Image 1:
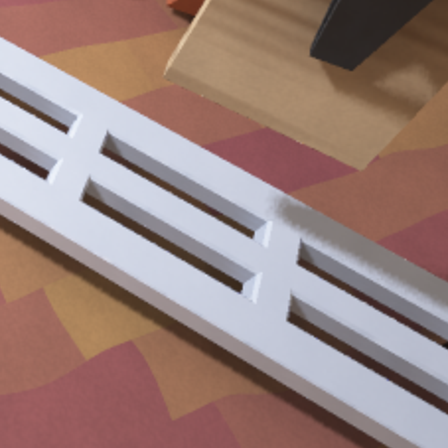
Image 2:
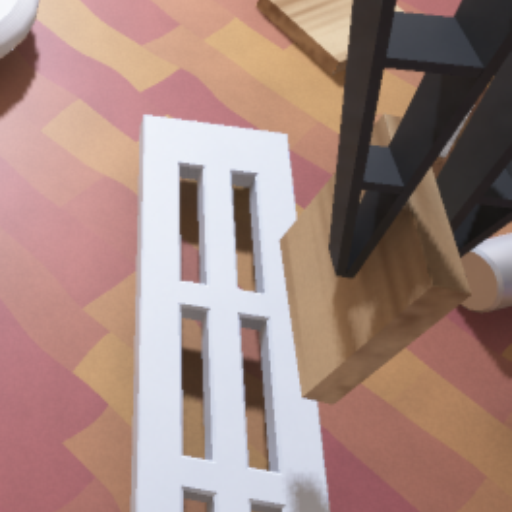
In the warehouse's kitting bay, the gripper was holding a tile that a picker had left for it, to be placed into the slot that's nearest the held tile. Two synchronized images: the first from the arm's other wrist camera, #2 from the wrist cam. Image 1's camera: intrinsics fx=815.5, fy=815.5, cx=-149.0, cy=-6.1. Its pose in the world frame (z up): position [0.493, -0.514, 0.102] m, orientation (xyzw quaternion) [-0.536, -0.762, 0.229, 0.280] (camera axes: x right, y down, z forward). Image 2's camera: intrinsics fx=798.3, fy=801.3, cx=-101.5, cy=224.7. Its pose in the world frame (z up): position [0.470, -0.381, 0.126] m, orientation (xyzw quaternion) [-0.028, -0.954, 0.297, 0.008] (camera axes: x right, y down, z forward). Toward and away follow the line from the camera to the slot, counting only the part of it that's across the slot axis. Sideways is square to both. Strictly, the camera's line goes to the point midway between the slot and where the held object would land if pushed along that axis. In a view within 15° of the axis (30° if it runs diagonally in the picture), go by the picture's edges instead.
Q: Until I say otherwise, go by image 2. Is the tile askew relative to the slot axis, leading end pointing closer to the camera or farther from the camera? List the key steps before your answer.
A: Leading end at (303, 317)
30 mm back along its center line: (403, 217)
If it were straight, that would be at (385, 224)
The difference has a component of 17.5 px farther from the camera
At about 4.85 px/mm, that's 17.5 / 4.85 = 3.6 mm
Its top leans asin(3.6 / 30) = 7° that way, so its leading end points closer to the camera
Answer: closer
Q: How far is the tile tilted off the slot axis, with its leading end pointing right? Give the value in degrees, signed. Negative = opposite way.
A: -2
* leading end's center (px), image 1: (260, 113)
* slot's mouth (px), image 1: (184, 185)
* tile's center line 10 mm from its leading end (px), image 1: (289, 75)
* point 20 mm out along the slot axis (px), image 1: (236, 134)
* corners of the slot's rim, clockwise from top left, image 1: (110, 131), (269, 220), (264, 243), (102, 152)
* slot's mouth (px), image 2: (259, 389)
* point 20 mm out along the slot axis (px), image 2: (297, 347)
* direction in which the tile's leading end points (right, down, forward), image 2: [-0.11, 0.61, 0.79]
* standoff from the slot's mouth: 30.2 mm
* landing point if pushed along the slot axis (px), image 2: (245, 383)
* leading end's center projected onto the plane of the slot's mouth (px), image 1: (178, 194)
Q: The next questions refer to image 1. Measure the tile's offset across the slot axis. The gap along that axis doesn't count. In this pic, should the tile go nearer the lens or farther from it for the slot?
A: Farther
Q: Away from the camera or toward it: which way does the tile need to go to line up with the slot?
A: away
